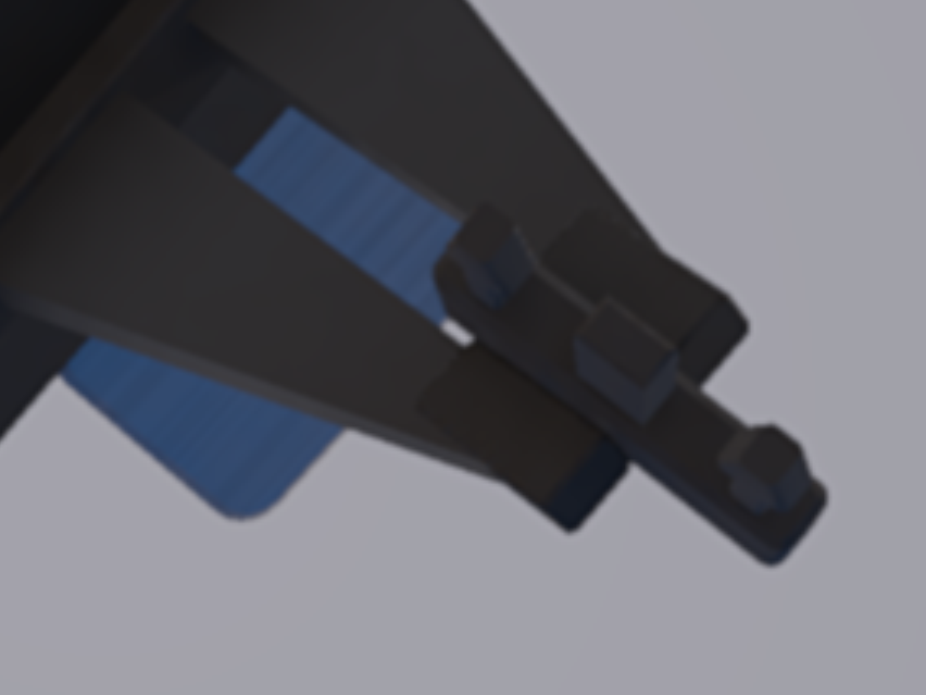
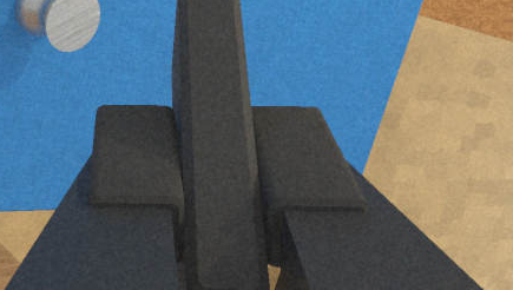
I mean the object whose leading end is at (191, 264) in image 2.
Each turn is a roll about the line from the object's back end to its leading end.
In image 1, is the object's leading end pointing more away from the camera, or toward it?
Toward
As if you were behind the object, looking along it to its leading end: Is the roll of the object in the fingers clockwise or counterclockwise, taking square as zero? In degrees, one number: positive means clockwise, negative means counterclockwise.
1
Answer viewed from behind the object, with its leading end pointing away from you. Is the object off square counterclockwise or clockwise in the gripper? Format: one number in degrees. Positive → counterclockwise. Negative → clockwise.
-1
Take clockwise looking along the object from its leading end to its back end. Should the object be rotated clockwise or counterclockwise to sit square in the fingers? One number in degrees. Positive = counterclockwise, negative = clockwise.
-1
